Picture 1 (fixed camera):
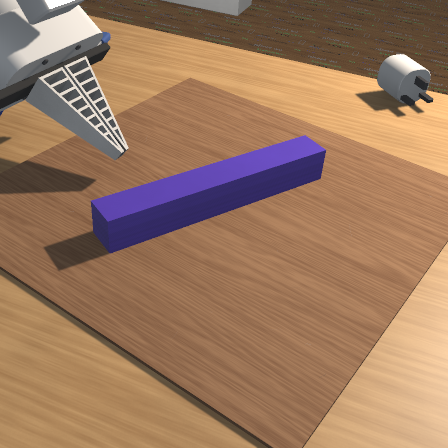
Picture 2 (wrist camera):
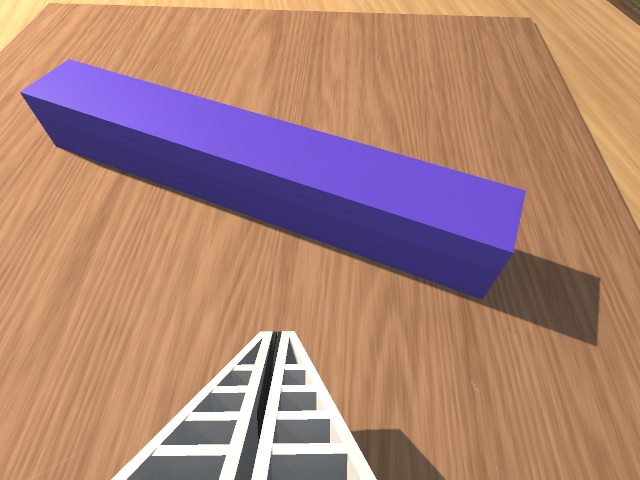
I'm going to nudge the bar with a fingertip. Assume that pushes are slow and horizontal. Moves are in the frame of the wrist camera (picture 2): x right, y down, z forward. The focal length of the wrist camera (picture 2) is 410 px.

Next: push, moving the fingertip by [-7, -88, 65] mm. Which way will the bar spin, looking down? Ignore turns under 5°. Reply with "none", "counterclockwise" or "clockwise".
counterclockwise

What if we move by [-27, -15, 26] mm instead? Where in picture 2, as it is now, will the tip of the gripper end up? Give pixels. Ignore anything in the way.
[199, 282]

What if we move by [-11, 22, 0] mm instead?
[235, 440]

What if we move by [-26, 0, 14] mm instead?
[192, 338]

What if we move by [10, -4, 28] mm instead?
[317, 316]

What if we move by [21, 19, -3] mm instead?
[362, 435]
